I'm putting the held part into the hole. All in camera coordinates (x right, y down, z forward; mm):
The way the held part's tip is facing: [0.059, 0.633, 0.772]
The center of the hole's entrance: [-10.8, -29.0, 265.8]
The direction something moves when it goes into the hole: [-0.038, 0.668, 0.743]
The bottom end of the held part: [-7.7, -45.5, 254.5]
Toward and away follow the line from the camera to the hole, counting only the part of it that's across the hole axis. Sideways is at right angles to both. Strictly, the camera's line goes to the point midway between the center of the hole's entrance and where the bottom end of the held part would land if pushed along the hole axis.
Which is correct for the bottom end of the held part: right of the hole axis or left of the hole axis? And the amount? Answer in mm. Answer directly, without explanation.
Right, 2 mm

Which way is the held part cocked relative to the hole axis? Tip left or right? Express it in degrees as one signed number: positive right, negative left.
6

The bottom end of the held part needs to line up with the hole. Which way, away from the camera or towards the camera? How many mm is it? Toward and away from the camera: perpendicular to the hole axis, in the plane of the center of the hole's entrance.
Towards, 5 mm

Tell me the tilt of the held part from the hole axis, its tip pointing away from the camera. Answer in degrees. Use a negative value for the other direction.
3
